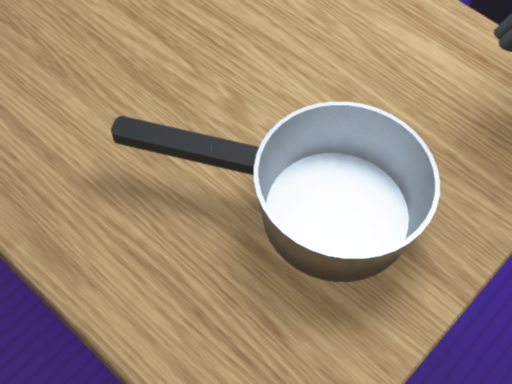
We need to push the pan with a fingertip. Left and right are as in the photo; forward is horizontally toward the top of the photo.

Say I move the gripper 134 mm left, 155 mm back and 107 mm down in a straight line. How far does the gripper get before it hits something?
About 131 mm
